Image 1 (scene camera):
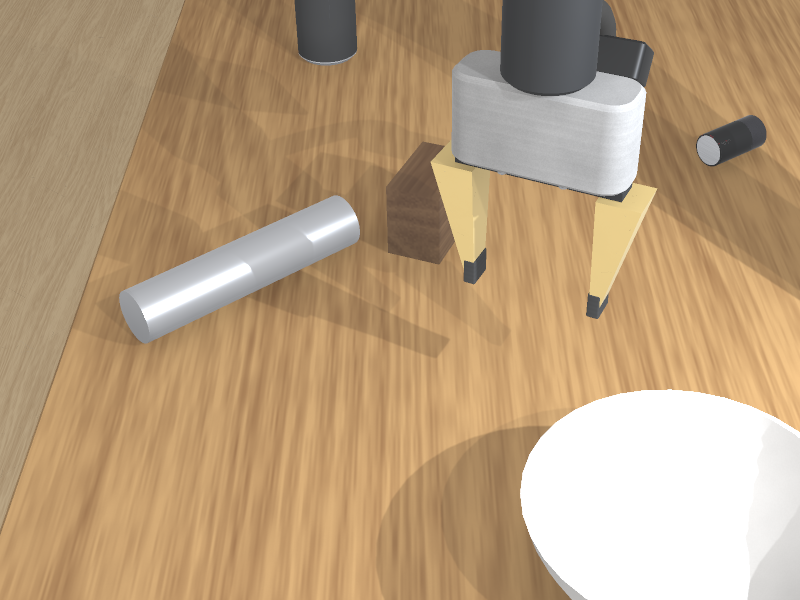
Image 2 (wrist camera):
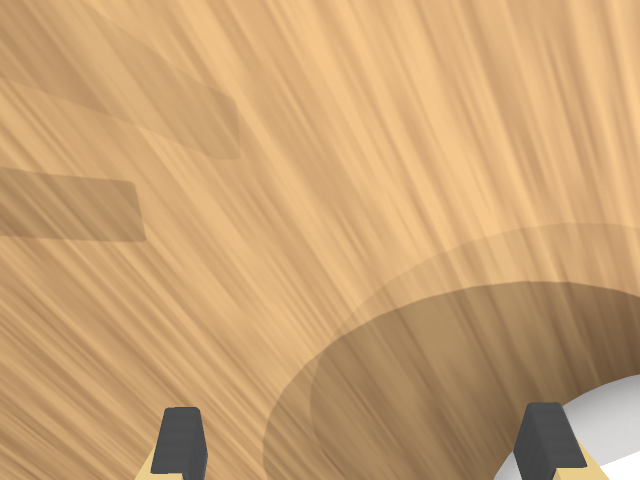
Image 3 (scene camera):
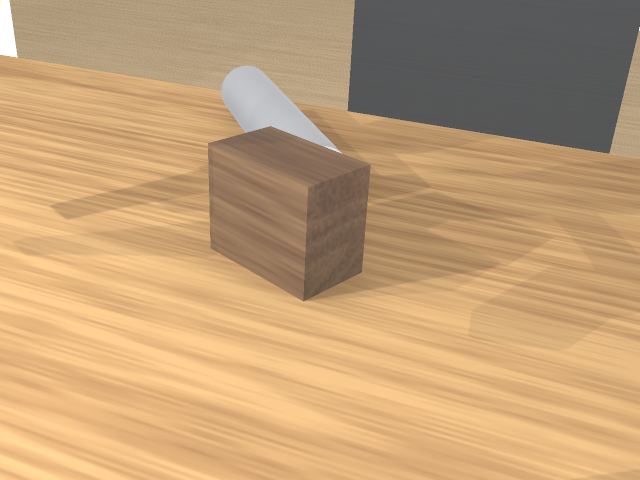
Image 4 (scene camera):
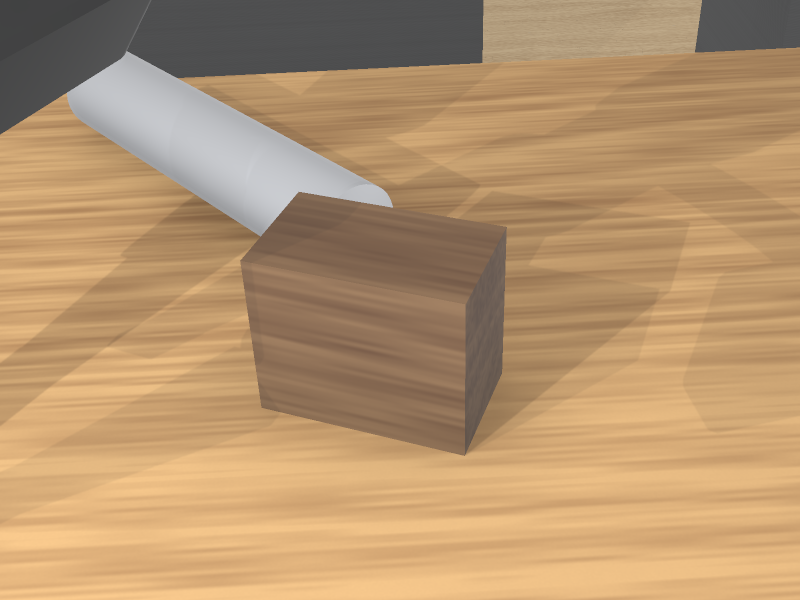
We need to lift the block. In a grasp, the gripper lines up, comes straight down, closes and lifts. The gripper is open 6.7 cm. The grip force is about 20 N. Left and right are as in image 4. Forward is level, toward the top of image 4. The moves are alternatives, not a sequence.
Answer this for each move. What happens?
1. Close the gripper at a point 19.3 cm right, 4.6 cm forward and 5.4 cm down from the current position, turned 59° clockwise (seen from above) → A finger hits the block on the way in.
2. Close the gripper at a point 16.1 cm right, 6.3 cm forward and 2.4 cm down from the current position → It's held firmly, and lifts cleanly.
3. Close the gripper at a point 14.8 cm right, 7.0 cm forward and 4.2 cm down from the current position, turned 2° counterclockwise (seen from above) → It's held firmly, and lifts cleanly.
